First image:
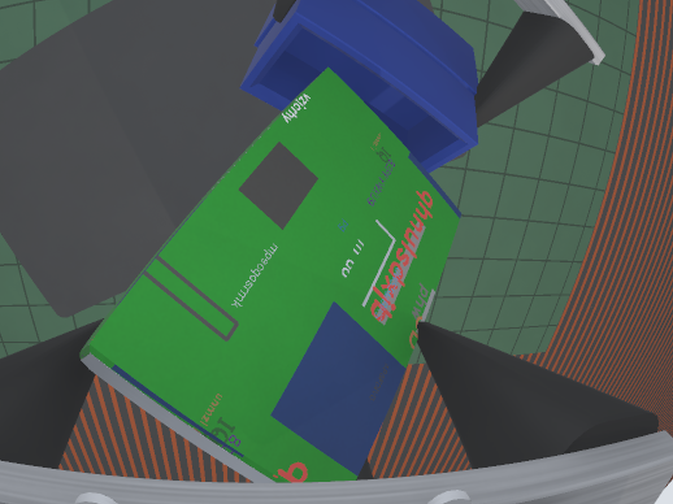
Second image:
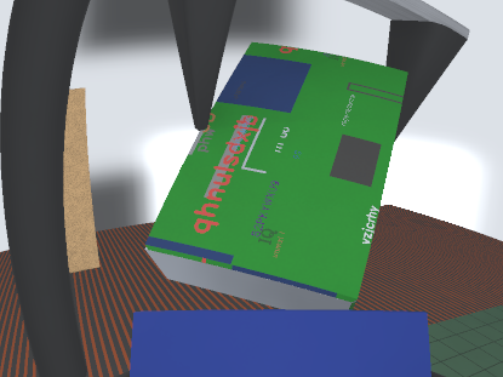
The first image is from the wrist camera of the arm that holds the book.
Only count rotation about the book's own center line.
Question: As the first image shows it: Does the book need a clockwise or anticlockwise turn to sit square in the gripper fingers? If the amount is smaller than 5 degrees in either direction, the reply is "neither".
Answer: anticlockwise
